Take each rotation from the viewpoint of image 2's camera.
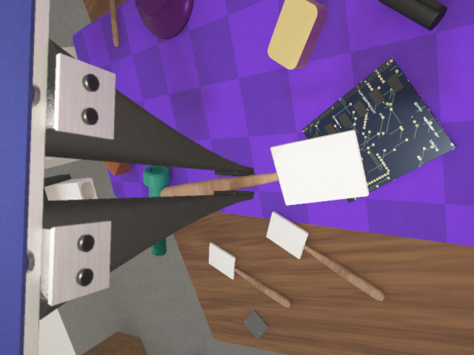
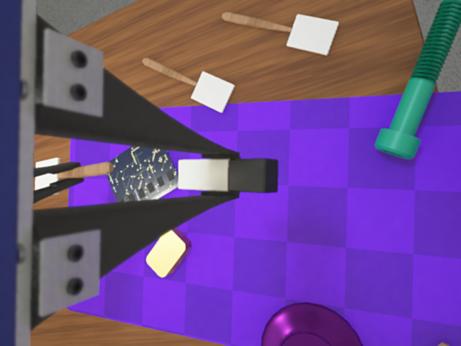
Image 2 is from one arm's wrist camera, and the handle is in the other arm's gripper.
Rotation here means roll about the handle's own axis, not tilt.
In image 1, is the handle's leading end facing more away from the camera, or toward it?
Away
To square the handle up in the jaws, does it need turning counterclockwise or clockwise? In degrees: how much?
20° counterclockwise
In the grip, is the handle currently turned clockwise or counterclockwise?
Clockwise
